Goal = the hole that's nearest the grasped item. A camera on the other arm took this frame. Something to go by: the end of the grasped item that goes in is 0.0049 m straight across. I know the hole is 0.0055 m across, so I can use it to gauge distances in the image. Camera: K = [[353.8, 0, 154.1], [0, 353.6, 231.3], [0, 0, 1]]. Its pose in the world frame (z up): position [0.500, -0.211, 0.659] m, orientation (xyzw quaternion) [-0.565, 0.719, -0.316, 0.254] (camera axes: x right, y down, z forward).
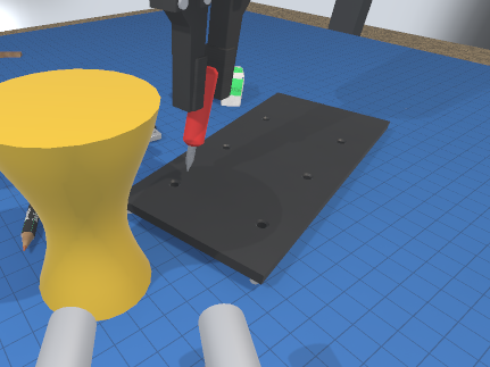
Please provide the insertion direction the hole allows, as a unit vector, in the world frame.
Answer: [0.00, 0.00, -1.00]
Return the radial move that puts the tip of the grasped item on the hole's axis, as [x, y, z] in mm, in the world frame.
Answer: [0.7, 7.9, 0.0]
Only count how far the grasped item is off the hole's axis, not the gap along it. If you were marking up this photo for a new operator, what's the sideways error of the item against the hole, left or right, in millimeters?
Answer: Right, 7.7 mm
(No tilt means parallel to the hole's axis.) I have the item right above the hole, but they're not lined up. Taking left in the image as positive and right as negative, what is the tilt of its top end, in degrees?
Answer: -7°
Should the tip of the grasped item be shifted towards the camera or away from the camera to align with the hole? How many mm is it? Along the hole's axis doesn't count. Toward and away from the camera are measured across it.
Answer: towards, 1.8 mm
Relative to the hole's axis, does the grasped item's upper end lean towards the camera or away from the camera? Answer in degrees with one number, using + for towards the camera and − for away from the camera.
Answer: -8
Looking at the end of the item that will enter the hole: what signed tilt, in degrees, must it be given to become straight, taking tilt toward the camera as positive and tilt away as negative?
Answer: -8°
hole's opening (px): (174, 183)
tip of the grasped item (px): (187, 171)
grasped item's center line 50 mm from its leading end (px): (203, 89)
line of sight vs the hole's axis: 56 deg
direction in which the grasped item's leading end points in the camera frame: [-0.12, 0.81, 0.57]
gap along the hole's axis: 8.4 mm
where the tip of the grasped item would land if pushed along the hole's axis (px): (186, 182)
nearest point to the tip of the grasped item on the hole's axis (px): (175, 172)
